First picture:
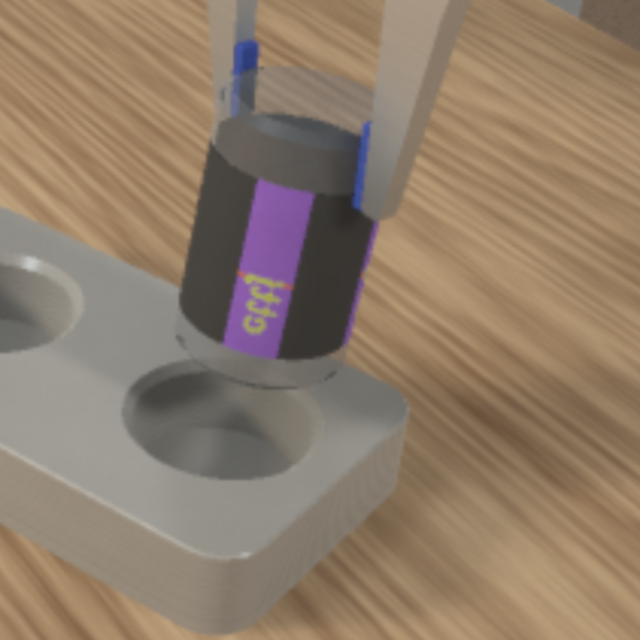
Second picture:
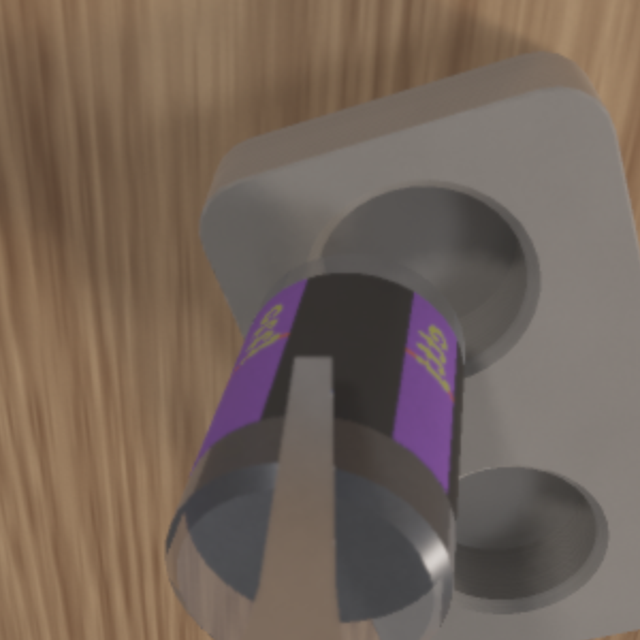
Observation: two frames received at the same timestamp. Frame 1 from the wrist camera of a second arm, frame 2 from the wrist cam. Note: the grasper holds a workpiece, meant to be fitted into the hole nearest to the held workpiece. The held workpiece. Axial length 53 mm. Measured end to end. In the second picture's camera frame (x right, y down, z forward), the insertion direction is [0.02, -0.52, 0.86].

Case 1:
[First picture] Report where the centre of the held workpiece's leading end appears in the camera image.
[257, 347]
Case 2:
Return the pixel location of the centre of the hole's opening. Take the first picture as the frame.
[223, 416]
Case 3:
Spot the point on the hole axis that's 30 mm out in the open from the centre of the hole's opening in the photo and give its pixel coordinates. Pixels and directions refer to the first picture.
[238, 284]
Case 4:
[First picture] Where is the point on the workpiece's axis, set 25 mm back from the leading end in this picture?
[283, 235]
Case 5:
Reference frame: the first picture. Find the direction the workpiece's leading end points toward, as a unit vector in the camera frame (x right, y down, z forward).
[-0.17, 0.87, 0.47]
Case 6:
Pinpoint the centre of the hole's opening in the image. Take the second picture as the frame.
[421, 289]
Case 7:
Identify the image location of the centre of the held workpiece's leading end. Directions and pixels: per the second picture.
[359, 342]
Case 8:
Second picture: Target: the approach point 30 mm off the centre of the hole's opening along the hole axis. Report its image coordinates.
[430, 395]
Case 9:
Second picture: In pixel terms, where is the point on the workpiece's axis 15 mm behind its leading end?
[346, 396]
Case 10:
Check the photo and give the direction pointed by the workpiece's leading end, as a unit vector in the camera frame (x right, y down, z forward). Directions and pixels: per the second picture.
[0.13, -0.51, 0.85]
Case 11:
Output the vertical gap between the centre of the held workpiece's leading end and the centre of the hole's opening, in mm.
10.1 mm
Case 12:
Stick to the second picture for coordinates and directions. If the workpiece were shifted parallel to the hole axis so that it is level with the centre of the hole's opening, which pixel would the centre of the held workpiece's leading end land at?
[360, 309]
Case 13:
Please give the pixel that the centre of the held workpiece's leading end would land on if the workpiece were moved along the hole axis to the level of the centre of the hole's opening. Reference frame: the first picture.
[252, 389]
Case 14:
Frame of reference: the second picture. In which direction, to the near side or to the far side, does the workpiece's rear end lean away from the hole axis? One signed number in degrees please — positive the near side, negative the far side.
1
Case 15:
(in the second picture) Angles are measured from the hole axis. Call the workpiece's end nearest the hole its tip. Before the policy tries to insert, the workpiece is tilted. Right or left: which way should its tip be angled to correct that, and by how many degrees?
Left, 6 degrees
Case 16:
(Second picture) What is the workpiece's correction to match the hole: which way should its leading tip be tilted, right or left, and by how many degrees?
Left, 6 degrees
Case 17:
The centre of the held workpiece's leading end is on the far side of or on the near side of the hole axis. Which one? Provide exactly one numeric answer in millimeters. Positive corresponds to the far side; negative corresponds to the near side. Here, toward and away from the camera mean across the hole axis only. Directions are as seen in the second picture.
3.7
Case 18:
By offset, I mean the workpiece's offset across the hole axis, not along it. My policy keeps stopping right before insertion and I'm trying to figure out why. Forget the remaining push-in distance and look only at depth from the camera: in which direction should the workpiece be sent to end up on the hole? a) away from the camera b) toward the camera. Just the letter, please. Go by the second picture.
b
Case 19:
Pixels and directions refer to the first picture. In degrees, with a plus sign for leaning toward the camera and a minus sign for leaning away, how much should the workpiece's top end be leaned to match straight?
+4°
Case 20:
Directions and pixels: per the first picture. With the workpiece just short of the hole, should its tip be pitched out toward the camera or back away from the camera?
Back away from the camera
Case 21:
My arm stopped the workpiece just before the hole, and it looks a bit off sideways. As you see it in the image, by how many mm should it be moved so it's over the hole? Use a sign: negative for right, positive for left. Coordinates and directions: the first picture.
+5.0 mm
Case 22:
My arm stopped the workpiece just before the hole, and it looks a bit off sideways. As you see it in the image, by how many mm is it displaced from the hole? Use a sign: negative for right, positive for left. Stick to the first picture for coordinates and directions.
-5.0 mm
